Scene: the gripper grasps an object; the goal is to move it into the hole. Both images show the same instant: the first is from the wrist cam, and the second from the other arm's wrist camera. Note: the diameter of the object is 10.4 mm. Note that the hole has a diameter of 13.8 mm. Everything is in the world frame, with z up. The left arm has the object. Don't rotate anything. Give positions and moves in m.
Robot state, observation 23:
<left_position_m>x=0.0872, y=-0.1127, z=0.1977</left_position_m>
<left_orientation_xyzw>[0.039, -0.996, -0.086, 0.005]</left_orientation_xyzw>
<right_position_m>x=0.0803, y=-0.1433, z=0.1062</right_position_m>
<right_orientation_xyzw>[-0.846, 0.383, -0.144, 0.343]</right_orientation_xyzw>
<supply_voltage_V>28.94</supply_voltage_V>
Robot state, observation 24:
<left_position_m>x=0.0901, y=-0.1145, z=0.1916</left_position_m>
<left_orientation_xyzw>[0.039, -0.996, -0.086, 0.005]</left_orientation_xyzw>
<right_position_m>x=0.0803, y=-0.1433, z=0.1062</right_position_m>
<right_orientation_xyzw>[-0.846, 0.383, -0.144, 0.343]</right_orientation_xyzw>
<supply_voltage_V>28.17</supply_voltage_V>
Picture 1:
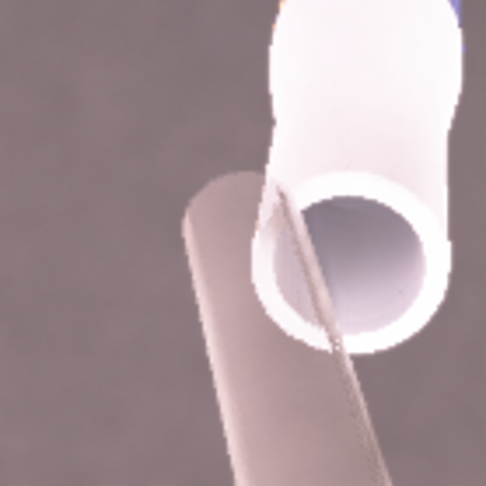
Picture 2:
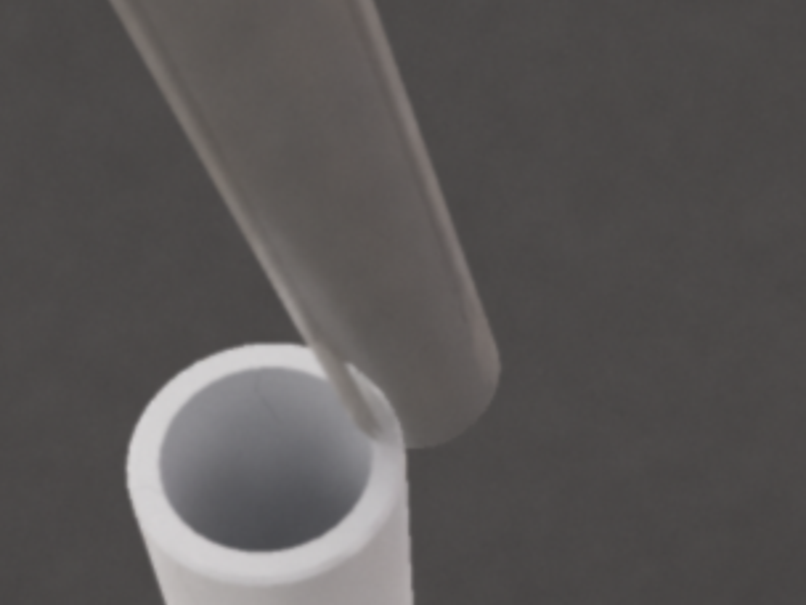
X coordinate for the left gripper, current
0.0901

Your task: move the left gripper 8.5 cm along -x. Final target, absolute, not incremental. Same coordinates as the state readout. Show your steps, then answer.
Now at x=0.0901, y=-0.1145, z=0.1916
Move by x=-0.0850, y=0.0000, z=0.0000
x: 0.0901 - 0.0850 = 0.0051
y: -0.1145 + 0.0000 = -0.1145
z: 0.1916 + 0.0000 = 0.1916
Answer: x=0.0051, y=-0.1145, z=0.1916
